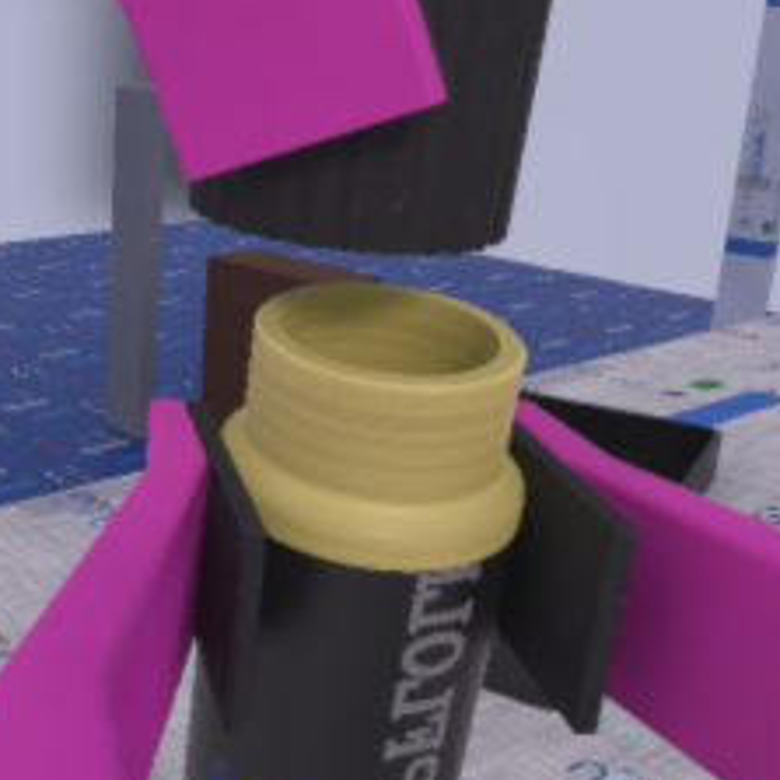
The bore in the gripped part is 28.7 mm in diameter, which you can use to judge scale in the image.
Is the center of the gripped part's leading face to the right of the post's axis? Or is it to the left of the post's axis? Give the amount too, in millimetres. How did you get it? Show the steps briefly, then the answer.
Leading end at x=341, y=215, post at x=387, y=328
Gap along the axis ≈ 11.0 mm
Pushed straight on, it lands at x=328, y=308
Its miss has a component of 60.6 px left
Scale that way ≈ 9.52 px/mm
Offset = 60.6 / 9.52 = 6.4 mm
So: Left, 6.4 mm
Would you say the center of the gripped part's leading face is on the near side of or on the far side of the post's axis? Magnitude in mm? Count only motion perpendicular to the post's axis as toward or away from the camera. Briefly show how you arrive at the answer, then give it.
Leading end at x=341, y=215, post at x=387, y=328
Gap along the axis ≈ 11.0 mm
Pushed straight on, it lands at x=328, y=308
Its miss has a component of 12.0 px to the far side
Scale that way ≈ 3.49 px/mm
Offset = 12.0 / 3.49 = 3.4 mm
So: Far side, 3.4 mm
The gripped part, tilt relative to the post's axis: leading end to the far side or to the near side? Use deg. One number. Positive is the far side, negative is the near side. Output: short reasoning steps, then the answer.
Leading end at x=341, y=215
10 mm back along its center line: x=355, y=123
If it were straight, that would be at x=354, y=124
The difference has a component of 2.4 px to the far side
At about 2.31 px/mm, that's 2.4 / 2.31 = 1.0 mm
Its back end leans asin(1.0 / 10) = 6° that way, so its leading end points to the near side
So: -6
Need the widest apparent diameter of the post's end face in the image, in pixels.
262 px
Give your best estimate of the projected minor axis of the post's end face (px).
97 px
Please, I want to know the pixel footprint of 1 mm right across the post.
9.8
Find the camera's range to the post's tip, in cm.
13.3 cm
